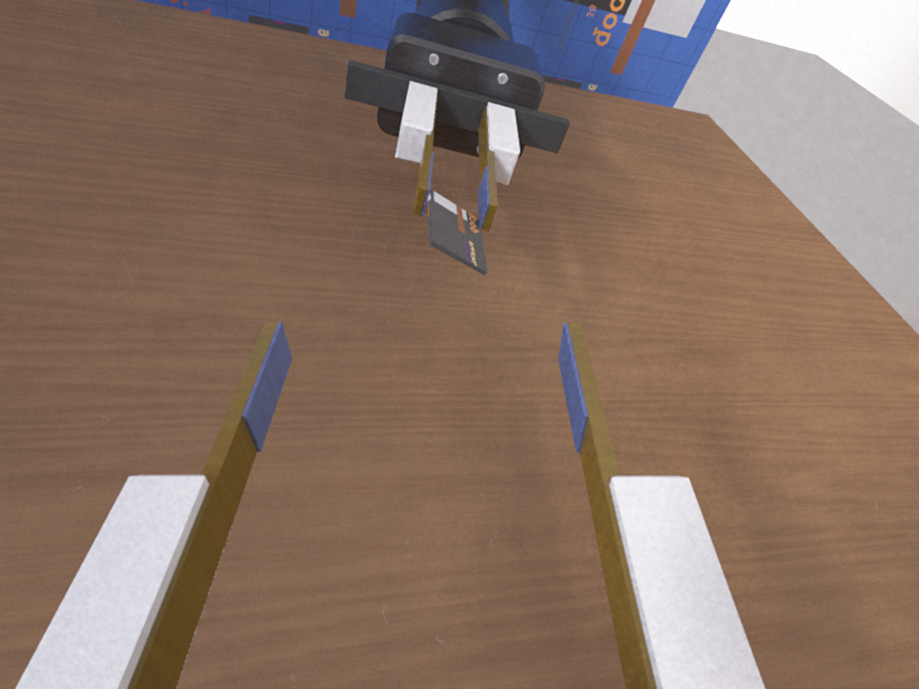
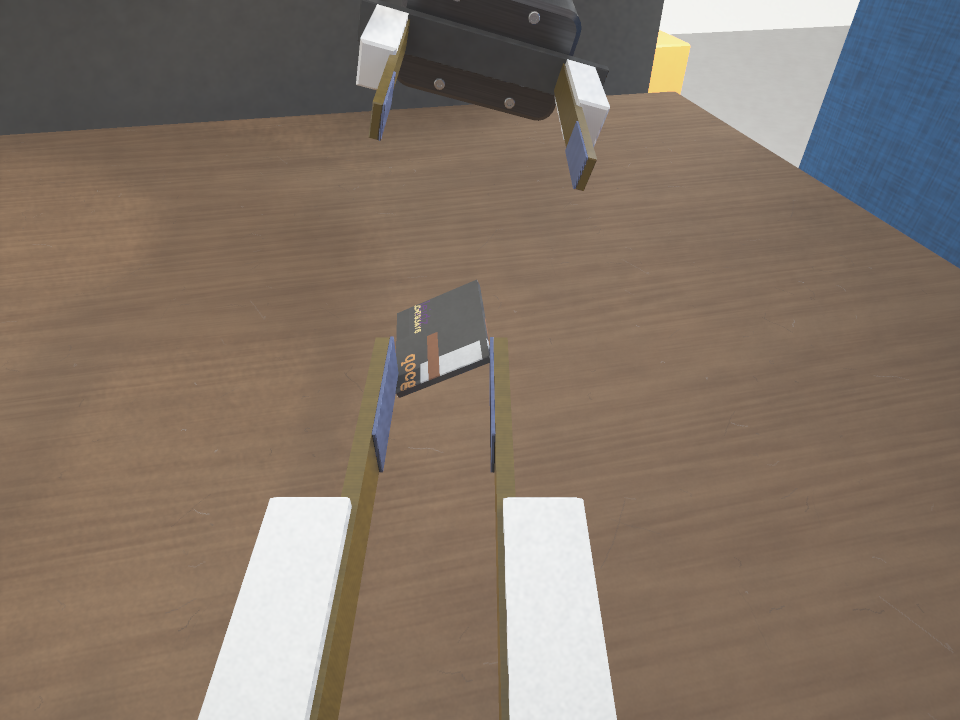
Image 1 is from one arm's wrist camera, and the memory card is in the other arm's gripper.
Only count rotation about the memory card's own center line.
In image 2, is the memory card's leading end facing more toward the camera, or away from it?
away
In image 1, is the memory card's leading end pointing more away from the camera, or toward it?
toward
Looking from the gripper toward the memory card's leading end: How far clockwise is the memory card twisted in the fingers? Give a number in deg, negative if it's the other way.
-23
